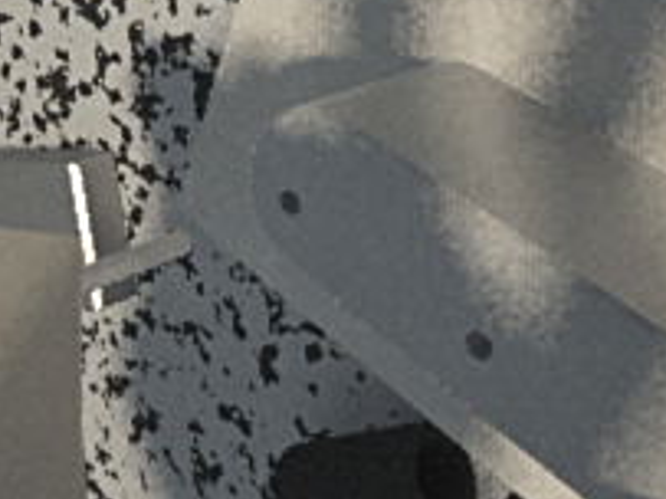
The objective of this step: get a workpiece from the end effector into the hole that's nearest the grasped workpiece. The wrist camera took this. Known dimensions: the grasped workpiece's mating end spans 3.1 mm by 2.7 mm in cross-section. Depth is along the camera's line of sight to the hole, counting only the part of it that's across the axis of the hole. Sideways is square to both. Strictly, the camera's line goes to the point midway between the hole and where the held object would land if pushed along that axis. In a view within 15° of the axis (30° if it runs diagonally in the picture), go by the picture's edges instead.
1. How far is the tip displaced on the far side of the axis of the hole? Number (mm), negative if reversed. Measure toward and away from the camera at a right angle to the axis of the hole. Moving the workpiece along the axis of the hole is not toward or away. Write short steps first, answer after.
Tip at [183, 242], hole at [289, 202]
Gap along the axis ≈ 18.8 mm
Pushed straight in, it lands at [286, 199]
Its miss has a component of 1.9 px further from the camera
Scale that way ≈ 5.87 px/mm
Offset = 1.9 / 5.87 = 0.3 mm
=> 0.3
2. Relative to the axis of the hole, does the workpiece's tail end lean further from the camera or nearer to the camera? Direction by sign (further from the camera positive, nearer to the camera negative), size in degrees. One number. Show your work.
If it were straight, the workpiece would be seen about 48° from end-on
It's seen about 47° from end-on
Its tail end leans 48 - 47 = 1° nearer to the camera, so its tip points further from the camera
=> -1
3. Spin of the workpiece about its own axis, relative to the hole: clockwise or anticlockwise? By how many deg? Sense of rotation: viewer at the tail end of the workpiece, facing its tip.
Unclear from this view: probably between 33° clockwise and 9° anticlockwise. A closer look or another angle would help.
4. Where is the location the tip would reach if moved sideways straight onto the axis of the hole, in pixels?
[186, 245]
